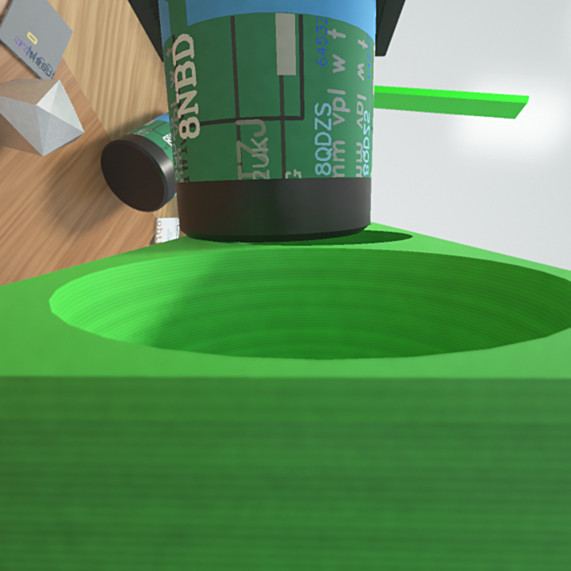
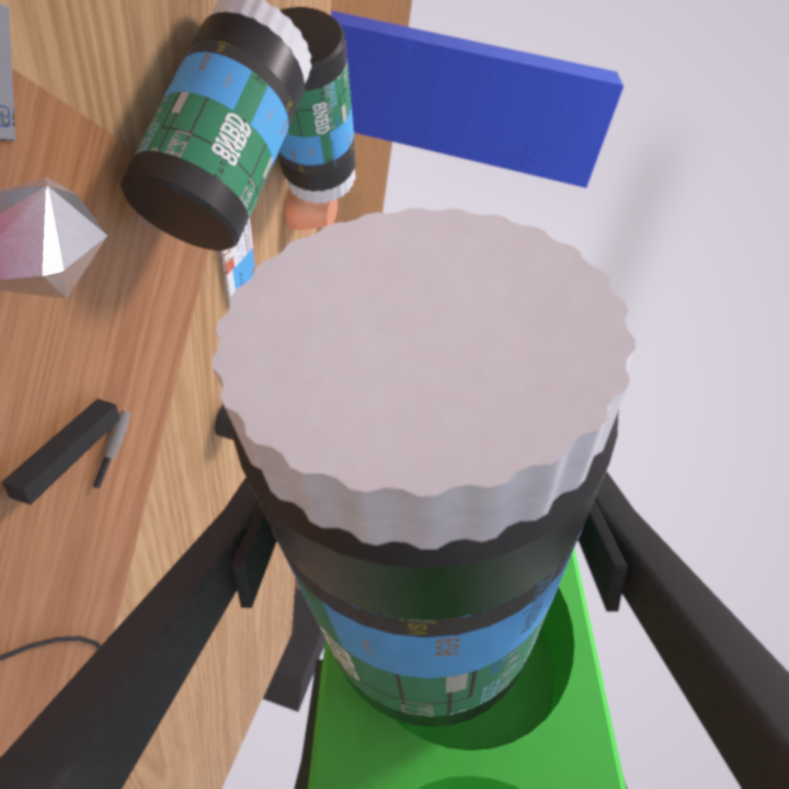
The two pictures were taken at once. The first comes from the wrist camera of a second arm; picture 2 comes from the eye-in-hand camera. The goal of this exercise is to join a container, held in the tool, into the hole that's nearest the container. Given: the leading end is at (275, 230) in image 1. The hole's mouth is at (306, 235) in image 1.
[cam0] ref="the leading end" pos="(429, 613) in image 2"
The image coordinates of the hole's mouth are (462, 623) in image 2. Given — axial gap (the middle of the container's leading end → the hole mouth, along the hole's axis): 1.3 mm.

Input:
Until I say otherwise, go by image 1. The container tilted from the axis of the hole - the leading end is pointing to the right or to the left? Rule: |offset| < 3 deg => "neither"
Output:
neither
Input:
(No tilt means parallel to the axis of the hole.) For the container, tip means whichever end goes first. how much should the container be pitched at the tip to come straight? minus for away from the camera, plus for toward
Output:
+2°
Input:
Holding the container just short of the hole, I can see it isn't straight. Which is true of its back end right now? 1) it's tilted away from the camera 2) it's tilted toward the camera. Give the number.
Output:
2
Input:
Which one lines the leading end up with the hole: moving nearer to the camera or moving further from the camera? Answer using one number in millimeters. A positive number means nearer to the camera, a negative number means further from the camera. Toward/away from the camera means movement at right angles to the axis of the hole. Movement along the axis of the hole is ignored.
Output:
+2.5
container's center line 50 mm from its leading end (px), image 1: (269, 51)
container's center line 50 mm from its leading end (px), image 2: (426, 532)
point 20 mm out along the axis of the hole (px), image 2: (465, 593)
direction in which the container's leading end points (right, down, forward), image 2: [0.06, 0.66, 0.75]
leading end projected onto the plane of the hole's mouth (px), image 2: (429, 614)
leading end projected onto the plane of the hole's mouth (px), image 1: (275, 235)
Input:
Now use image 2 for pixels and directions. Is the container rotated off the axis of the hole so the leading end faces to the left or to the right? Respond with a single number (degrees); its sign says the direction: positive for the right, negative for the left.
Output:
+1
